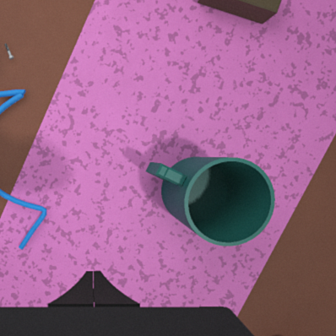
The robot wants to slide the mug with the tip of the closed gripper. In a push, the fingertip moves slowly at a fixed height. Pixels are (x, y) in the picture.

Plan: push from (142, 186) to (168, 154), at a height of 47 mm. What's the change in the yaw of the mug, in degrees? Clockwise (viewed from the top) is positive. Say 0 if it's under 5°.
30
